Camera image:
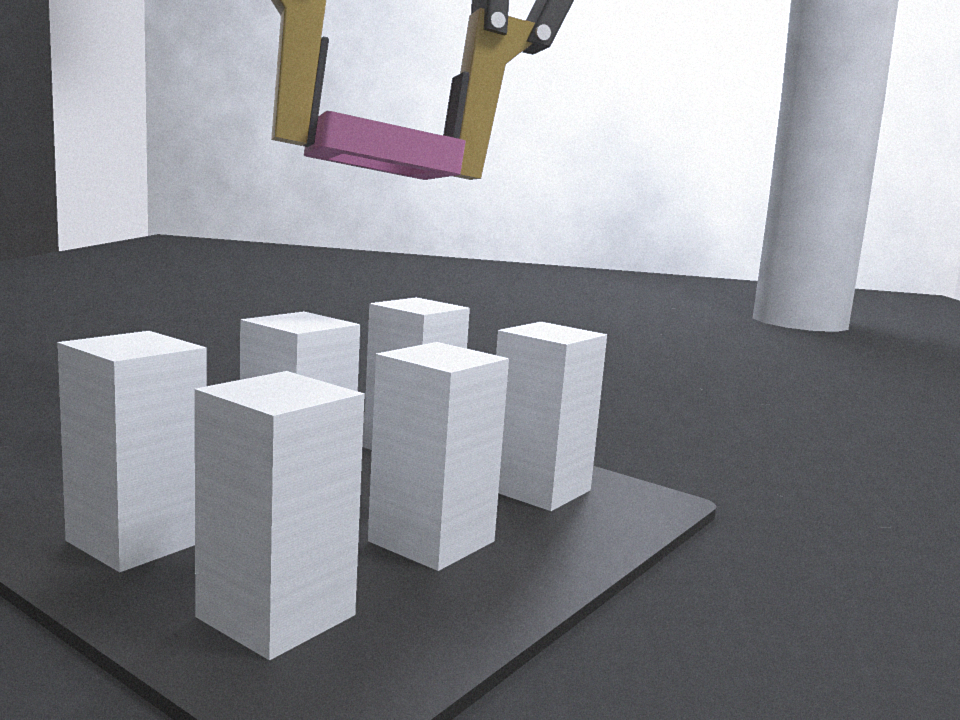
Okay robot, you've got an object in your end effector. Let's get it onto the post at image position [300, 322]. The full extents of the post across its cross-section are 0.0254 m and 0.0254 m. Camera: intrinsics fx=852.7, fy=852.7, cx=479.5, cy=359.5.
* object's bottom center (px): (378, 165)
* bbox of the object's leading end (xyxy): [302, 146, 461, 180]
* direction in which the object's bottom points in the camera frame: [-0.16, 0.98, 0.11]
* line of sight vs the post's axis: 79 degrees
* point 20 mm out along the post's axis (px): (302, 256)
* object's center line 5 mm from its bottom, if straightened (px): (379, 148)
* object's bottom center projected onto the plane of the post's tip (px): (371, 322)
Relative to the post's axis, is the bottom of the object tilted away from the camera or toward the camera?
toward
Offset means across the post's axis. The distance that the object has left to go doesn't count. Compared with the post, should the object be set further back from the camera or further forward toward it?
Further forward
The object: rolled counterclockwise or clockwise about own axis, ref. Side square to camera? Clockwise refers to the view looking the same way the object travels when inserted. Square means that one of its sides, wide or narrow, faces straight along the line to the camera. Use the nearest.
counterclockwise
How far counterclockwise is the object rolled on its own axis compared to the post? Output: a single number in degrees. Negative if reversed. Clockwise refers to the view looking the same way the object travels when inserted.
-35
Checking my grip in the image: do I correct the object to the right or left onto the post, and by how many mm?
Left, 22 mm
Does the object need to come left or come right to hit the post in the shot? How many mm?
Left, 22 mm
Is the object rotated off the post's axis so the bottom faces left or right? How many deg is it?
6 degrees left
